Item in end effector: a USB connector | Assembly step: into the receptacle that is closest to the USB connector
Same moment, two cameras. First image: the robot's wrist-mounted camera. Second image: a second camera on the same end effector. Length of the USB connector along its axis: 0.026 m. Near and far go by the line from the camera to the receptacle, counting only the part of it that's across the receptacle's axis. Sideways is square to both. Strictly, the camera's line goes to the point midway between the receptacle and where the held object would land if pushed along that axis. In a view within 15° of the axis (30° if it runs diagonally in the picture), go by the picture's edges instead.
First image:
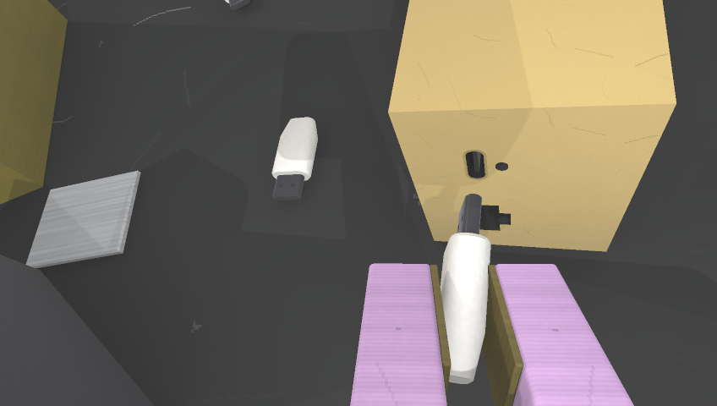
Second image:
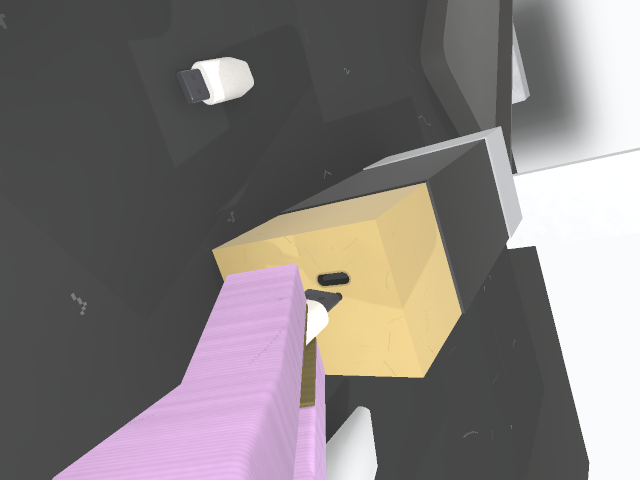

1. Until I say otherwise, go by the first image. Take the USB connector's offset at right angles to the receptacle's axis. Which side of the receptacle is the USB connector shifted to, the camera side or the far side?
The camera side, 3 mm.
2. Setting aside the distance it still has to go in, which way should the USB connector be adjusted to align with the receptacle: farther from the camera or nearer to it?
Farther
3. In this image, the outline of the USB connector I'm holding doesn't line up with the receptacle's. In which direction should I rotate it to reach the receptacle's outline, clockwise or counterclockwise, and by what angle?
Counterclockwise, 14°.
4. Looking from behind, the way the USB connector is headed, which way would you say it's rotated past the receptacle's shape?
Clockwise.
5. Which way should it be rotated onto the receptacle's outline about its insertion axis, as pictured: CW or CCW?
CCW
